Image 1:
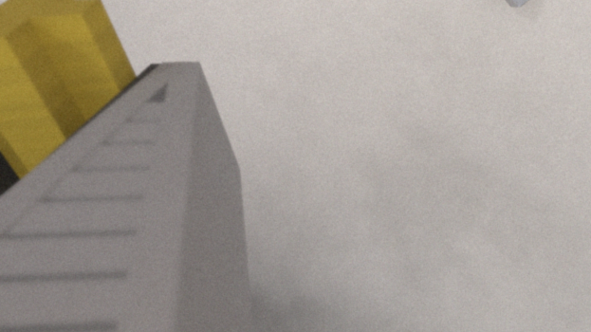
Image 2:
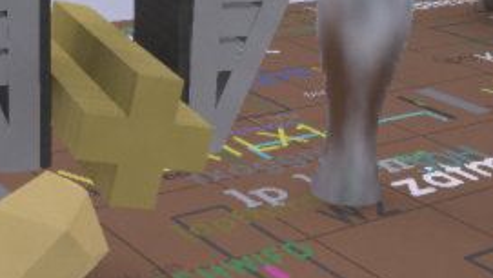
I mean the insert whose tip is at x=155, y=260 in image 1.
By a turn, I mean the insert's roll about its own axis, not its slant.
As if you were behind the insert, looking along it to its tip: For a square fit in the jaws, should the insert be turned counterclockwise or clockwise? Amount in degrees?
Clockwise, 12°
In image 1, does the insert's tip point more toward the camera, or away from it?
Away
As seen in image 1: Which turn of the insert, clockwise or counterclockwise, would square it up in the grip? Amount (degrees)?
Clockwise, 12°
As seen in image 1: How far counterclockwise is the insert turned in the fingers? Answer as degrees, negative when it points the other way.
+12
